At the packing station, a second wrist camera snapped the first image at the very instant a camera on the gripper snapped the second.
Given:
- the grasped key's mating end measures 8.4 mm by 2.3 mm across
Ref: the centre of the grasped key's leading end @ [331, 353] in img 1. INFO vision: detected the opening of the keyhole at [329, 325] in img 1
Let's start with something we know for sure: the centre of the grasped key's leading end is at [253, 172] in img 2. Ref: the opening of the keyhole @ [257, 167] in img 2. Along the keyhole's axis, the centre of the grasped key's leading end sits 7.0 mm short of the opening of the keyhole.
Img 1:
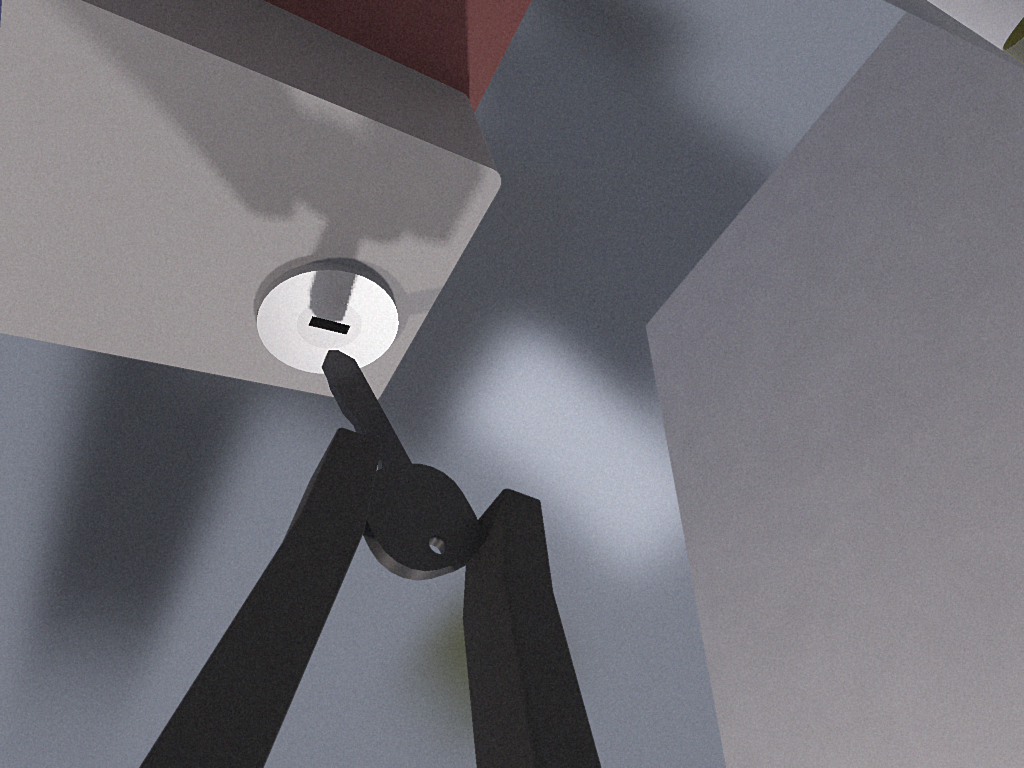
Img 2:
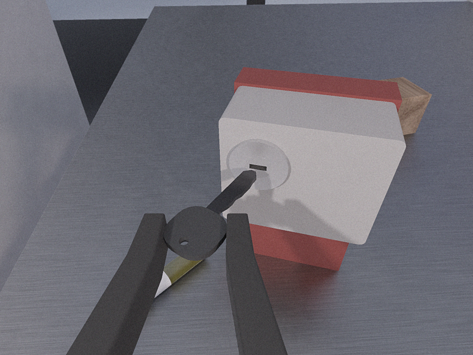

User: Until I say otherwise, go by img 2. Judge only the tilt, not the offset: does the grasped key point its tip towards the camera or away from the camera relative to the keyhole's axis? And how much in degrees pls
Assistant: towards, 5 degrees
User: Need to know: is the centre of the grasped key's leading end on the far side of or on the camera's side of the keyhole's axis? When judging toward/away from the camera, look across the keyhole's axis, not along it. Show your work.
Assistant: Img 2: tip at [253, 172], keyhole at [257, 167]
Img 1: tip at [331, 353], keyhole at [329, 325]
Let g be the gap along the axis, d the offset away from img 2's camera, and s the offset to the right in img 2
s ≈ -1.3 mm
In img 2 it looks 3.1 mm out along the axis: 0.64 g + 0.77 d = 3.1
In img 1 it looks 6.3 mm out along the axis: 0.66 g - 0.63 d - 0.42 s = 6.3
Solving: g = 7.0 mm, d = -1.8 mm
Answer: camera's side
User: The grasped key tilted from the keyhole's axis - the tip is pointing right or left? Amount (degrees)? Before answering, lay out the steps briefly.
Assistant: Tip at [253, 172]
50 mm back along its center line: [187, 240]
If it were straight, that would be at [226, 254]
The difference has a component of 42.0 px left
At about 2.55 px/mm, that's 42.0 / 2.55 = 16.5 mm
Its rear end leans asin(16.5 / 50) = 19° that way, so its tip points right
Answer: right, 19 degrees
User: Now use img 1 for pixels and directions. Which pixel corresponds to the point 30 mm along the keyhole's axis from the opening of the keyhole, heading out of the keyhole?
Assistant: [336, 424]
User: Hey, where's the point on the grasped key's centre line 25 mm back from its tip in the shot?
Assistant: [377, 439]
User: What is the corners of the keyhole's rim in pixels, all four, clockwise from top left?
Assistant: [312, 315], [350, 325], [346, 334], [308, 325]
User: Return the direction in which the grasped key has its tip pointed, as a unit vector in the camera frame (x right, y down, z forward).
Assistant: [-0.50, -0.73, 0.46]
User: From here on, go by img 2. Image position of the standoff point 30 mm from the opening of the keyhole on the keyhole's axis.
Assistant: [244, 208]
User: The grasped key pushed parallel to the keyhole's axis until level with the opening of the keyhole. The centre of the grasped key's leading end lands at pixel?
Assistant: [256, 164]
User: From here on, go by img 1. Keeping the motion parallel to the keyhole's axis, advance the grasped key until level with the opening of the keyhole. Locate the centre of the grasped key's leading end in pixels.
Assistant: [330, 332]
